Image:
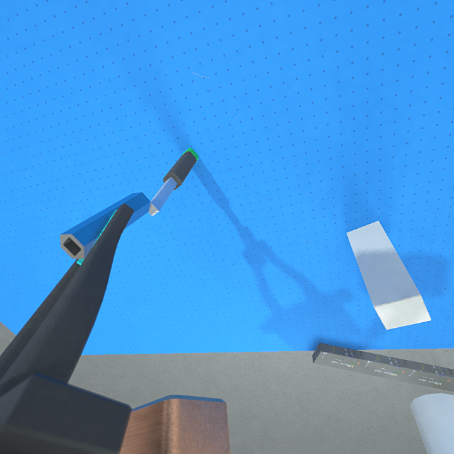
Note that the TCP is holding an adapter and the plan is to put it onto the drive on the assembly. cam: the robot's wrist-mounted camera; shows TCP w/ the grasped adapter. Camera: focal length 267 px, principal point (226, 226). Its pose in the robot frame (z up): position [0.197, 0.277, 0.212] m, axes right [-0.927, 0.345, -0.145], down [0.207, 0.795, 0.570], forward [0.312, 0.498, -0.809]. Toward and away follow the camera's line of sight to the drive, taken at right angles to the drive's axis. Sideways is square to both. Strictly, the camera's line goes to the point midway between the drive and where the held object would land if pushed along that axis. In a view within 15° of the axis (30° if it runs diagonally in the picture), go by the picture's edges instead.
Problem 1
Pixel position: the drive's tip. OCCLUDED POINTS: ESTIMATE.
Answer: (150, 211)
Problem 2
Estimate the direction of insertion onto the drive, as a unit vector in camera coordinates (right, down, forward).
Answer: [0.15, -0.57, 0.81]
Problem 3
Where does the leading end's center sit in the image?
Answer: (141, 202)
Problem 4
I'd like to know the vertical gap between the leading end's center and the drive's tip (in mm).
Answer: 3.7
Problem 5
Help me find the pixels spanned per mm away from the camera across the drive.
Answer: 1.4
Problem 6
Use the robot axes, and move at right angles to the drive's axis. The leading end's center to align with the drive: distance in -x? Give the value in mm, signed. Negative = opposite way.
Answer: 0.0
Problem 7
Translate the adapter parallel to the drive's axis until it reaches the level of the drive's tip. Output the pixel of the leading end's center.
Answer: (143, 198)
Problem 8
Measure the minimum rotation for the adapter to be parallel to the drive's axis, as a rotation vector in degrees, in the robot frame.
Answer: [-9, -7, 0]
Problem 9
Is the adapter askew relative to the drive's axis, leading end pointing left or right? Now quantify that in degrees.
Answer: 12 degrees right
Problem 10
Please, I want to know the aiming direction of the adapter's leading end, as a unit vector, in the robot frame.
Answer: [-0.12, 0.16, -0.98]
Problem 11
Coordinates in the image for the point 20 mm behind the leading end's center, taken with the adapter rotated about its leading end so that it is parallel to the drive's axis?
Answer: (124, 222)
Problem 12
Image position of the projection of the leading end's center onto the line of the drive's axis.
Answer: (148, 214)
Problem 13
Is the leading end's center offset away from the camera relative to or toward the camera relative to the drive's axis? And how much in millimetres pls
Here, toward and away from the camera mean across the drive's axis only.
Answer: 4.2 mm toward
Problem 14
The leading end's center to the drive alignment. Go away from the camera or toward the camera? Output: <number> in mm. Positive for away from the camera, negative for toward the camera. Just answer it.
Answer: 4.2
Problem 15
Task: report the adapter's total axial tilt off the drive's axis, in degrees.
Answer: 12
